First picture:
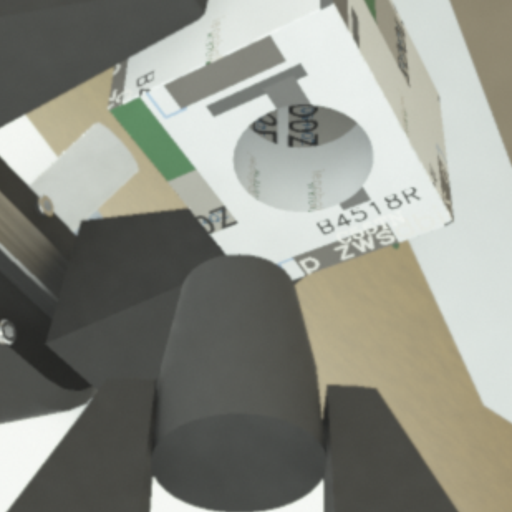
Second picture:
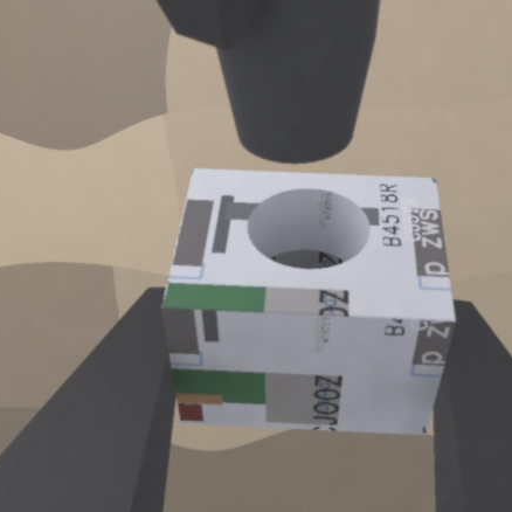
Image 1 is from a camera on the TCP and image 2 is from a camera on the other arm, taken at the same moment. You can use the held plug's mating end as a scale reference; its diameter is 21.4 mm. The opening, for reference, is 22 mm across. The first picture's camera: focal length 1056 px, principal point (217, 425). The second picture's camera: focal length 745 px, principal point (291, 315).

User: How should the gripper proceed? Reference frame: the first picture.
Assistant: Swing the held plug's rear end 3° further from the camera, pivoting on its leading end. Shift the held plug 9 mm to the right and 2 mm nearer to the camera. Then push it straight in.
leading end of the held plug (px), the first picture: (238, 295)
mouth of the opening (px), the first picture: (303, 161)
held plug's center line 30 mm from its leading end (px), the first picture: (238, 466)
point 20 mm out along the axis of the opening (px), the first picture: (303, 255)
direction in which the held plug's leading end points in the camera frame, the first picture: [0.01, -0.80, 0.60]
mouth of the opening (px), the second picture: (308, 226)
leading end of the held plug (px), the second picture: (295, 132)
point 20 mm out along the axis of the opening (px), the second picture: (312, 130)
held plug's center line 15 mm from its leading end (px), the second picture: (294, 30)
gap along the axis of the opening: 26 mm
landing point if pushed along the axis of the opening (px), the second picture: (292, 261)
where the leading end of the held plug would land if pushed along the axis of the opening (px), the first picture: (243, 172)
